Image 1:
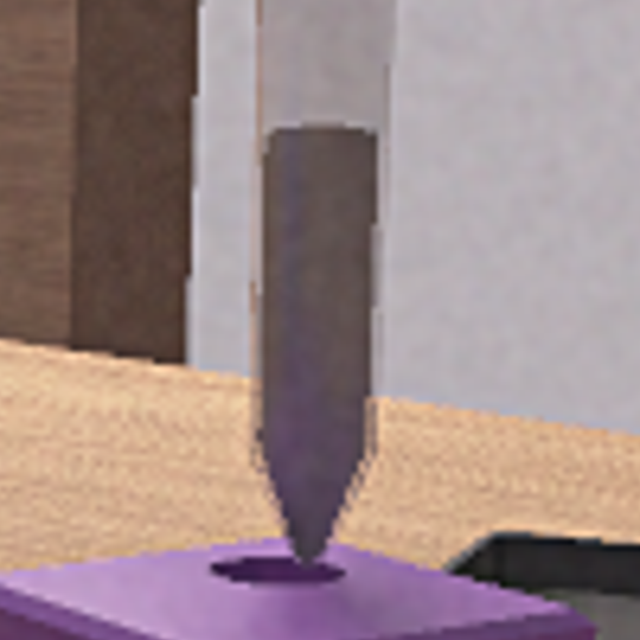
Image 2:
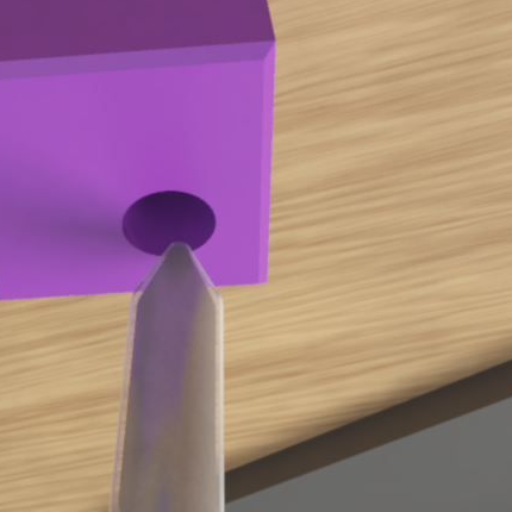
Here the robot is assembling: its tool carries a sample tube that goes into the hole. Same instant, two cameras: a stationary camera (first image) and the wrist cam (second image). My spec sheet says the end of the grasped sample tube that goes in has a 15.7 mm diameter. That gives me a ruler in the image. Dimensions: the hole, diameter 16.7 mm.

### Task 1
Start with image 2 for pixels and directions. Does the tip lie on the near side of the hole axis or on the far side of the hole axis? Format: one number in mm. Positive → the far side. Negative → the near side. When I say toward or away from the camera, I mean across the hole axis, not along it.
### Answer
6.3

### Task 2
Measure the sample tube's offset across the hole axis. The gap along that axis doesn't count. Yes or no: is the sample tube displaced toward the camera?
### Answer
No

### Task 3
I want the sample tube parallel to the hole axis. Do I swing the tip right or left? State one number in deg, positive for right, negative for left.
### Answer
-4.6

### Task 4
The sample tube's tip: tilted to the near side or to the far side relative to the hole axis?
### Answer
Far side

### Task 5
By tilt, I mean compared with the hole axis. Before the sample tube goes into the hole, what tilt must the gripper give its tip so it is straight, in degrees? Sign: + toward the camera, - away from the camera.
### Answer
+5.0°
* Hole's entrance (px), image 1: (276, 571)
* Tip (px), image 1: (308, 560)
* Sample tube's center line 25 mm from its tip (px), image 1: (314, 363)
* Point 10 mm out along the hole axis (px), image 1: (280, 490)
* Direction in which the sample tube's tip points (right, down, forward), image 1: [0.01, 0.92, 0.40]
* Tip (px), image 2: (179, 249)
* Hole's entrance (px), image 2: (168, 224)
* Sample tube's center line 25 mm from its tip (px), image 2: (173, 355)
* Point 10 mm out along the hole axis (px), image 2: (171, 267)
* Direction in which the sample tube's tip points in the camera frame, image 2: [0.07, -0.66, 0.75]
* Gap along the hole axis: 0.4 mm
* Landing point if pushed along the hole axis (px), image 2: (179, 248)
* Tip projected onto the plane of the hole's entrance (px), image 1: (308, 563)

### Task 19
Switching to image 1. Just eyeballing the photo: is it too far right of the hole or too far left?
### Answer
It's too far right.

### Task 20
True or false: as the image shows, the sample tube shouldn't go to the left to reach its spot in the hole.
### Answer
False
